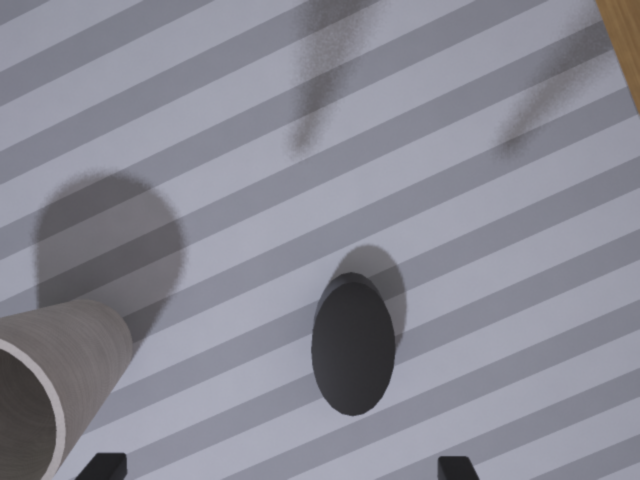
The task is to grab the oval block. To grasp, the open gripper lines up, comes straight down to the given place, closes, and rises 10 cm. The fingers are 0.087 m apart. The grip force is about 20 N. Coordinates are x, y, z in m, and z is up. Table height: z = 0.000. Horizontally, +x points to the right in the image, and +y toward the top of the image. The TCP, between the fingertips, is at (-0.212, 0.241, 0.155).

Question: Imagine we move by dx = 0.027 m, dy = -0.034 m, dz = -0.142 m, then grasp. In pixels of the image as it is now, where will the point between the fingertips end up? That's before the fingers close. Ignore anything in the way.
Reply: (353, 382)

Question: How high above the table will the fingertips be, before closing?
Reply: 0.013 m

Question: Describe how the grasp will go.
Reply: It's held firmly, and lifts cleanly.

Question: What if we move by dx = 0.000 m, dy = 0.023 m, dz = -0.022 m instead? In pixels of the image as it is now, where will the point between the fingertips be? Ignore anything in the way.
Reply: (287, 359)

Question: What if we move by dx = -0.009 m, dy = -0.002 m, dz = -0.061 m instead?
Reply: (272, 384)

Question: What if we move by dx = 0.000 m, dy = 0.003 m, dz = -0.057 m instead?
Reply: (294, 377)

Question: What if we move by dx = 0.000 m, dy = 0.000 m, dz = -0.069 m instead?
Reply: (296, 372)

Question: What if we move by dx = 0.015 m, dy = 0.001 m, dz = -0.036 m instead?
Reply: (332, 407)

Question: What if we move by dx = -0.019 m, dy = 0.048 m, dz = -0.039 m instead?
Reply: (236, 271)
